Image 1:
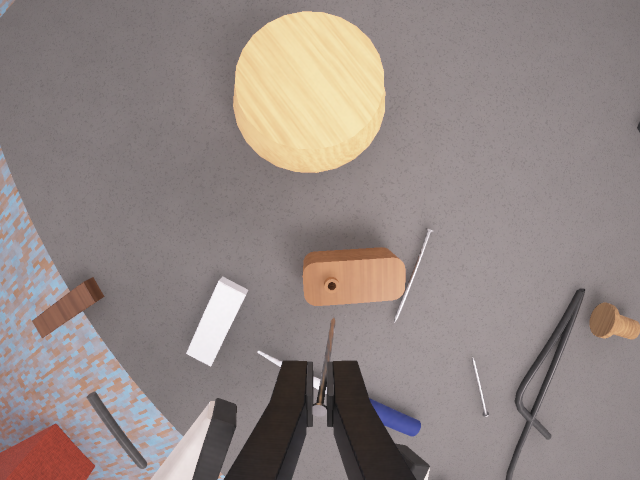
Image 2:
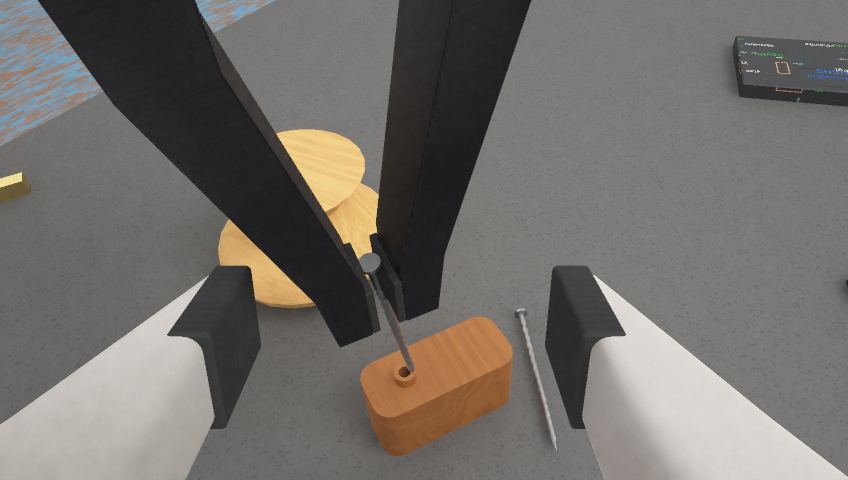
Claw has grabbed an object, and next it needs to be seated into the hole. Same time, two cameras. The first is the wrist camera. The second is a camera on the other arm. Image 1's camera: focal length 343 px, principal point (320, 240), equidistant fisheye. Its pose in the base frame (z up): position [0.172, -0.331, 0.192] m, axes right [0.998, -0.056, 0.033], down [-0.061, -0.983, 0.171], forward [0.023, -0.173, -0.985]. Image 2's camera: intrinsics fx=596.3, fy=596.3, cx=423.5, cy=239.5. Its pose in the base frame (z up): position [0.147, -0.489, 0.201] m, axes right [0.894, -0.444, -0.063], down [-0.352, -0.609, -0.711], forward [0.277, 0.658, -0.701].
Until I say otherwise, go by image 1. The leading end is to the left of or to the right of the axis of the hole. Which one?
left
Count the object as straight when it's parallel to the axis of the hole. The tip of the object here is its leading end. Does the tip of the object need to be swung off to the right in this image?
No.
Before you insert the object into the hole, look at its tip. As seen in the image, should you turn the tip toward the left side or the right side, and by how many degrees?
The left side, 9 degrees
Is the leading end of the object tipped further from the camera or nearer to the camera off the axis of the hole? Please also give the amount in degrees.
5° nearer
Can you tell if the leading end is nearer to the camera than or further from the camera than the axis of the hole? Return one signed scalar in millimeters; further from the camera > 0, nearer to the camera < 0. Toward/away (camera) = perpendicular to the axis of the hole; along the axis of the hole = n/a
10.4
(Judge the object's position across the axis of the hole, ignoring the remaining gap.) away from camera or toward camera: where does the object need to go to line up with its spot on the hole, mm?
toward camera, 10.4 mm
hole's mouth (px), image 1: (331, 286)
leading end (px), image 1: (333, 317)
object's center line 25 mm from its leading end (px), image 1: (329, 348)
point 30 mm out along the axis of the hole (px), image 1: (336, 308)
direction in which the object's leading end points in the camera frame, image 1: [0.11, -0.28, 0.95]
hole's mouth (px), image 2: (404, 371)
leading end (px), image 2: (413, 372)
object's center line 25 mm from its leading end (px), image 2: (398, 334)
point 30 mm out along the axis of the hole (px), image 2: (395, 315)
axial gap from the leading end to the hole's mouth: 14.5 mm
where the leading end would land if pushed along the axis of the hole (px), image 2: (416, 397)
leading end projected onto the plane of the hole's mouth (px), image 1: (331, 306)
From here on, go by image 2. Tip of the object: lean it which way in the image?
Left
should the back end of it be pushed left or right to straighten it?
right
